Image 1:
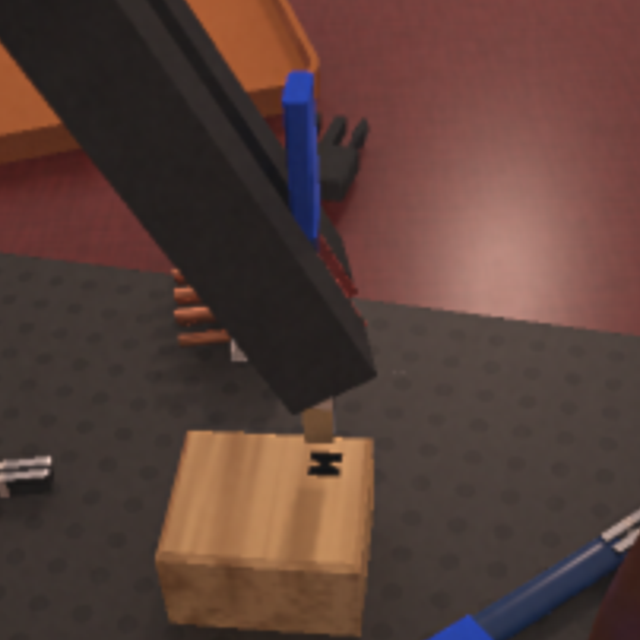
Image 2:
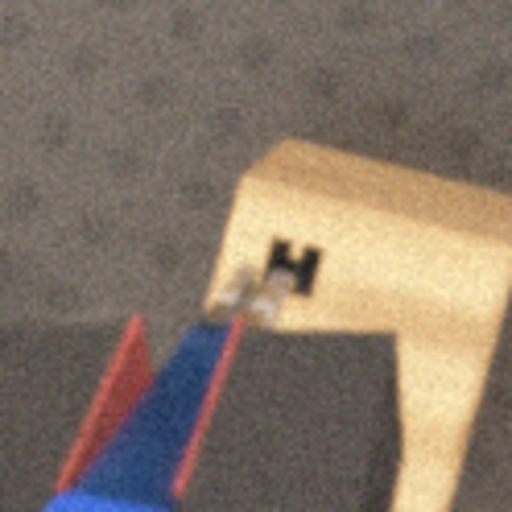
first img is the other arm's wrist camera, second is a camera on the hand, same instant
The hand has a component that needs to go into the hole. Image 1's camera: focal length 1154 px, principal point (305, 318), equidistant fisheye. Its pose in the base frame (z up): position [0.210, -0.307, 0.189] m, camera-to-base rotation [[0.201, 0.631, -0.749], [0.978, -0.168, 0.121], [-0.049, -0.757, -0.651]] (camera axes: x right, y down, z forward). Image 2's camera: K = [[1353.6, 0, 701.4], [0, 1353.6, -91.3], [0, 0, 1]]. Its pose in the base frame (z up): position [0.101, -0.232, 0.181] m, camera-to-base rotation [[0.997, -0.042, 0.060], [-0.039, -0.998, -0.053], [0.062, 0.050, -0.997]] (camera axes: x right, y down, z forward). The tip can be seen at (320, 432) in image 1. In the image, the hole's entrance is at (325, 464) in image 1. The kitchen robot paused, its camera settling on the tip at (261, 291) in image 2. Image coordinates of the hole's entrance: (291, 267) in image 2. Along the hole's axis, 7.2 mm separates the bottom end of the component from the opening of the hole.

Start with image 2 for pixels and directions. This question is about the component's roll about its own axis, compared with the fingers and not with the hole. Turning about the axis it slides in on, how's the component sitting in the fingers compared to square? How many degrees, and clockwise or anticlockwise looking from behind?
13 degrees clockwise
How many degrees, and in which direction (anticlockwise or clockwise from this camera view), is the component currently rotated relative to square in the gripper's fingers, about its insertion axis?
13°, clockwise
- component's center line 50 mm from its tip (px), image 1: (307, 228)
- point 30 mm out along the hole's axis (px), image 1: (319, 350)
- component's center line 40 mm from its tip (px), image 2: (155, 455)
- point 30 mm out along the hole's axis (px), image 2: (216, 366)
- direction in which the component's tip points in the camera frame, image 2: [-0.10, -0.06, 0.99]
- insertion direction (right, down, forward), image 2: [-0.06, -0.05, 1.00]
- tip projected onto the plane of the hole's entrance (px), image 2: (277, 270)
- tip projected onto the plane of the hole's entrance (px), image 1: (322, 458)
